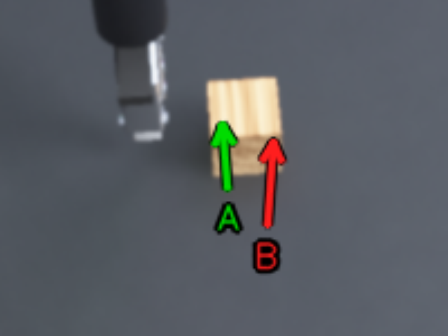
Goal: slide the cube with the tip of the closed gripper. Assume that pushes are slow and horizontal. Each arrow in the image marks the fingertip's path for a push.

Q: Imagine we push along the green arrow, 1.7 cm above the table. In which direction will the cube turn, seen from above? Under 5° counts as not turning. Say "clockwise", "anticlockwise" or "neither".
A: clockwise
